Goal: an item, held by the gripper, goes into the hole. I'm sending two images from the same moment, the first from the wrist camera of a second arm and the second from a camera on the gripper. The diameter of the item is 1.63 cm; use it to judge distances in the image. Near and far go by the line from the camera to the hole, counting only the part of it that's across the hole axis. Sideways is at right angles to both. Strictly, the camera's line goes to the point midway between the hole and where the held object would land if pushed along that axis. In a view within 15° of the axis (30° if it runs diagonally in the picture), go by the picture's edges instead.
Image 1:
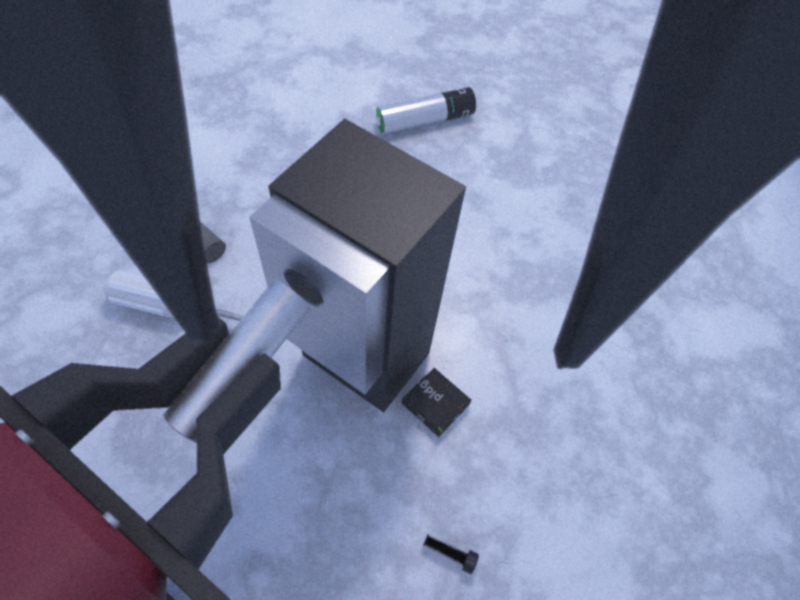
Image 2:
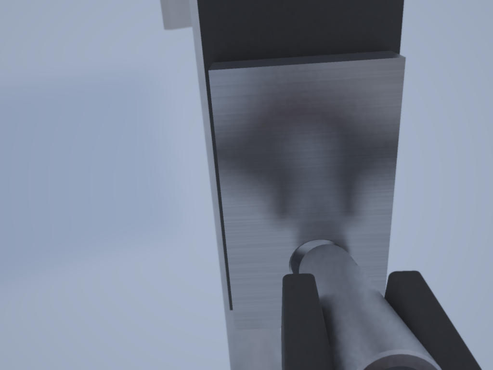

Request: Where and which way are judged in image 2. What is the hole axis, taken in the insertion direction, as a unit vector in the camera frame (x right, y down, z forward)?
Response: [0.02, -0.42, 0.91]
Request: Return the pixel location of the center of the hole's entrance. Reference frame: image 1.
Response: [303, 288]
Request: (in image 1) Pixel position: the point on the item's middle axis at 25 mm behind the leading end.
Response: [246, 350]
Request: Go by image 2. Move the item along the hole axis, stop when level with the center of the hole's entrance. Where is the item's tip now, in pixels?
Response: [324, 263]
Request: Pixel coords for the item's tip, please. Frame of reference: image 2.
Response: [326, 271]
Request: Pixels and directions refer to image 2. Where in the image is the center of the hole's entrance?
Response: [319, 264]
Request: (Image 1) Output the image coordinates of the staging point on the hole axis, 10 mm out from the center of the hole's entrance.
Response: [284, 307]
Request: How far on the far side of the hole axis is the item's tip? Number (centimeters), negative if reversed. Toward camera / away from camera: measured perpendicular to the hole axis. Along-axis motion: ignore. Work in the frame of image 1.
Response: 0.09
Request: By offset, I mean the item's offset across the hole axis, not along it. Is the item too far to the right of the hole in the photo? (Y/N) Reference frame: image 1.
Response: N
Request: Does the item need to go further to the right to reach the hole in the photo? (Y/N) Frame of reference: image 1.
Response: Y
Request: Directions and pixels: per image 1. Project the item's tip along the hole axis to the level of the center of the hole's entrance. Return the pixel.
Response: [300, 286]
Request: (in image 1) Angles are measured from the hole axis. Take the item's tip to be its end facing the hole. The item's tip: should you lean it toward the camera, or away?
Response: away
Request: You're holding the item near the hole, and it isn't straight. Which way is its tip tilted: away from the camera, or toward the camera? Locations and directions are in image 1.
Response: toward
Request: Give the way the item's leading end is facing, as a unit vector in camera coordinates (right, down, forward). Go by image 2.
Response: [0.00, -0.14, 0.99]
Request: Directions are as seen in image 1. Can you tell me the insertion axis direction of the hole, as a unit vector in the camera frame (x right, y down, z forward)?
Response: [0.58, -0.68, 0.44]
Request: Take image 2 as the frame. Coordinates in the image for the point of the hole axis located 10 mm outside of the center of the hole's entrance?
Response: [324, 286]
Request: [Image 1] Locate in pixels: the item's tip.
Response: [293, 293]
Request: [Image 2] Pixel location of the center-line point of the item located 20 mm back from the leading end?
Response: [342, 299]
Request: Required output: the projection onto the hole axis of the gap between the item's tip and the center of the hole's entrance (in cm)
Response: 0.37
